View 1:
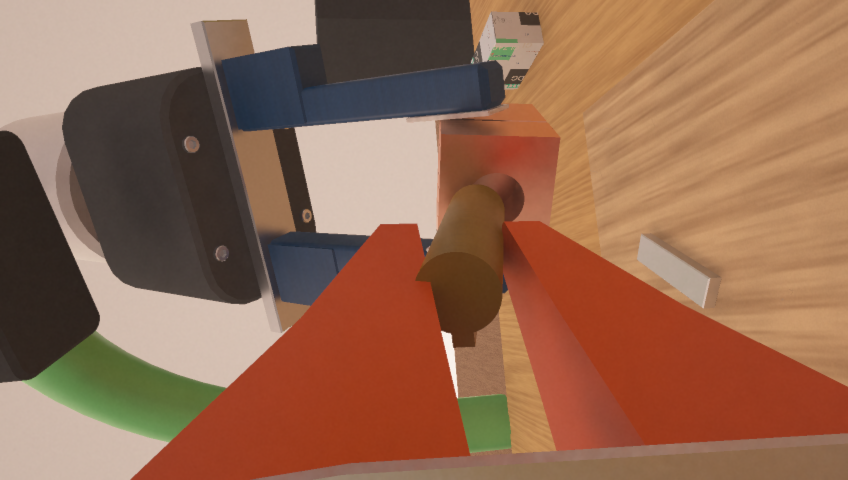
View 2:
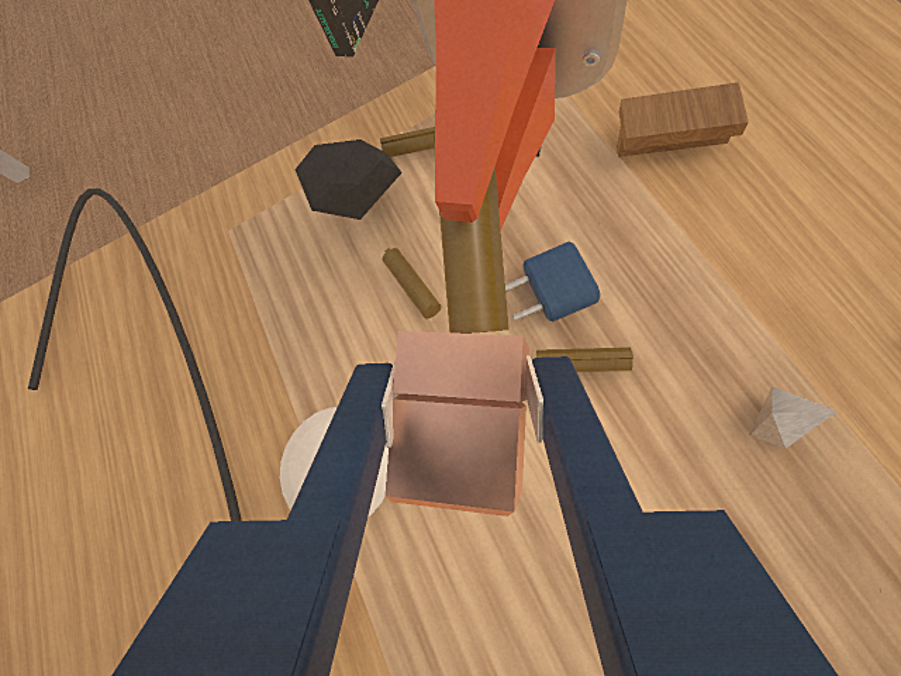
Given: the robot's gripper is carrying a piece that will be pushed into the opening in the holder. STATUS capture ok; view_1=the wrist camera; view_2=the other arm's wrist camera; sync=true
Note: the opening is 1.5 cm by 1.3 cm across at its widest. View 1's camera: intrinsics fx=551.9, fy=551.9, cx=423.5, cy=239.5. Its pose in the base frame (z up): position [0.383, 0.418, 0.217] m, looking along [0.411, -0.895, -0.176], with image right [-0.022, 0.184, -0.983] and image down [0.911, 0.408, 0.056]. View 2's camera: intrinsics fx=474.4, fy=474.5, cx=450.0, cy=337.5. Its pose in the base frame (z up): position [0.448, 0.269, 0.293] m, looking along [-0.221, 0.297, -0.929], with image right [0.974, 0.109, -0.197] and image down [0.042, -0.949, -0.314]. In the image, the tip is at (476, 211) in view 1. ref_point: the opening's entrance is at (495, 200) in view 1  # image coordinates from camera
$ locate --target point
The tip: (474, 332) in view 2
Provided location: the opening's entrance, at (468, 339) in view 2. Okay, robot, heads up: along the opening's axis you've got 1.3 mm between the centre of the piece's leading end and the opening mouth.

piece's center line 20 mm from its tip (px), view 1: (470, 236)
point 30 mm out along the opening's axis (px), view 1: (512, 259)
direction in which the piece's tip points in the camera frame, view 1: [0.14, -0.29, 0.95]
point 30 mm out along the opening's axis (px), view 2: (475, 226)
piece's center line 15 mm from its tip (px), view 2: (469, 272)
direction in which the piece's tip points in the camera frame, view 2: [0.08, 1.00, 0.00]
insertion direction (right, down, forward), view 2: [-0.07, 0.99, -0.10]
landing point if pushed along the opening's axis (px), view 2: (474, 337)
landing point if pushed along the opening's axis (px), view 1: (476, 209)
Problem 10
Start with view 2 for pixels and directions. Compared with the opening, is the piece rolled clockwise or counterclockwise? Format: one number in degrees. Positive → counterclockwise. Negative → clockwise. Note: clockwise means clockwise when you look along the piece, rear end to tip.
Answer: 10
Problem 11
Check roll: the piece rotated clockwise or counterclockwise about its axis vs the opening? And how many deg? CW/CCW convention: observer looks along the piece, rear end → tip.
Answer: 10° counterclockwise
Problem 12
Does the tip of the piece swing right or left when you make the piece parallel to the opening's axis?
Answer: left
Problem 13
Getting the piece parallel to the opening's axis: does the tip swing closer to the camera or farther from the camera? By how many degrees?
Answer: 6° closer
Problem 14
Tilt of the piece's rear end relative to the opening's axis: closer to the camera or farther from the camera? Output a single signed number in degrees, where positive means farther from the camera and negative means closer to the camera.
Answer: -6
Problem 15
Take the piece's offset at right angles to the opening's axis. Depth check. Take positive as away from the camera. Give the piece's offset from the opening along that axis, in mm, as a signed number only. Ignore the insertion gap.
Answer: -4.6
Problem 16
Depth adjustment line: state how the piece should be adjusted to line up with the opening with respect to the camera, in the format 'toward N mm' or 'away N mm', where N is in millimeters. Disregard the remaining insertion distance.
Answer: away 4.6 mm
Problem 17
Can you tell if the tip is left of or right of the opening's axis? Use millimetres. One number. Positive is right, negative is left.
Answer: 1.5
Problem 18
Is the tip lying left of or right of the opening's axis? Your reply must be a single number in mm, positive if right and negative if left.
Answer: 1.5
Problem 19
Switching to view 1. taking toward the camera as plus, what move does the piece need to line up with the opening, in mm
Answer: +1.0 mm
